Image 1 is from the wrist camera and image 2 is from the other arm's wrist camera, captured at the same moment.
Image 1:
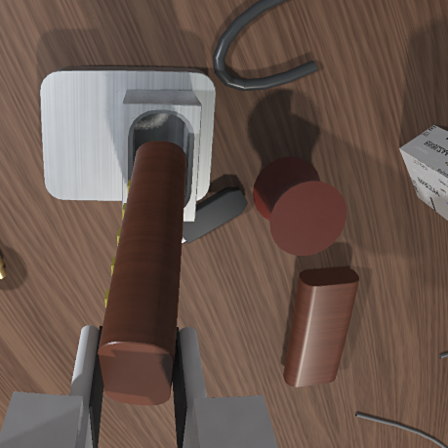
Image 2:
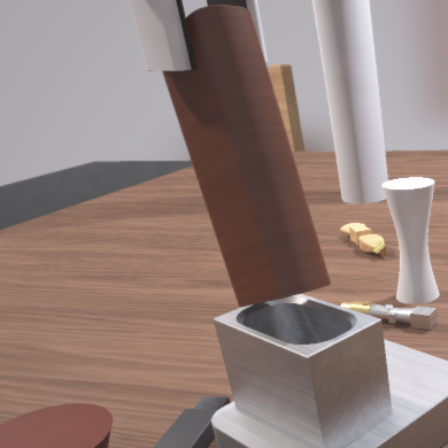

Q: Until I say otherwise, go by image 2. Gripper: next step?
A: Swing the gripped object's back end 6° right and 19° toward the camera, pivoting on its tip. Shift the gripped object 2.3 mm right and 3.7 mm toward the camera. Then slide it straight in.
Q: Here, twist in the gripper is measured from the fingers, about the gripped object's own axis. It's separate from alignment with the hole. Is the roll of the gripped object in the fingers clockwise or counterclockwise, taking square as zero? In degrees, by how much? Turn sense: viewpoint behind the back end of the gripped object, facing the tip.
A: 1° counterclockwise
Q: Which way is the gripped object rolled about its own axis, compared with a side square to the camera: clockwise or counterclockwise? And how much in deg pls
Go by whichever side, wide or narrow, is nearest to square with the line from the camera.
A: 32° counterclockwise
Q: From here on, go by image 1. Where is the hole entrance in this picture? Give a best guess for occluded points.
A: (160, 165)
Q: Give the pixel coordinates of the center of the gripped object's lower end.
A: (160, 181)
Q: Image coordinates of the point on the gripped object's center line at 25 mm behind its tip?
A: (154, 225)
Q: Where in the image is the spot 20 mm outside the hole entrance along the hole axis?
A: (161, 182)
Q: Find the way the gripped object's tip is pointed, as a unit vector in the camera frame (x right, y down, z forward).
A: [0.09, -0.66, 0.74]
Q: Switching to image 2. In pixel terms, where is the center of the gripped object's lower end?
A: (284, 296)
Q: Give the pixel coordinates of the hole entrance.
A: (295, 318)
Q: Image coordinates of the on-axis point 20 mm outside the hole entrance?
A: (284, 261)
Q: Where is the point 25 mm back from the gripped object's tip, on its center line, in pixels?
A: (261, 221)
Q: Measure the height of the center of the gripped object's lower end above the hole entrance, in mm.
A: 7.0
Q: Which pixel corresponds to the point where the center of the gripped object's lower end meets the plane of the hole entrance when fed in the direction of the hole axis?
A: (287, 315)
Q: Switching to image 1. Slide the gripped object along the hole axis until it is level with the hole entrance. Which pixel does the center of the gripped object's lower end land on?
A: (159, 175)
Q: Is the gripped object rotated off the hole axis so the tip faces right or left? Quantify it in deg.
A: 7° right
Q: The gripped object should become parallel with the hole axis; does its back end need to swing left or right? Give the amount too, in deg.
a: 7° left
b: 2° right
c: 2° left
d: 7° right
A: d
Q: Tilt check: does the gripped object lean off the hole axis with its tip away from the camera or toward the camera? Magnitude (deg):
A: 19° toward
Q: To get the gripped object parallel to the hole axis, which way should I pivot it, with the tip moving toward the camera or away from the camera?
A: Away
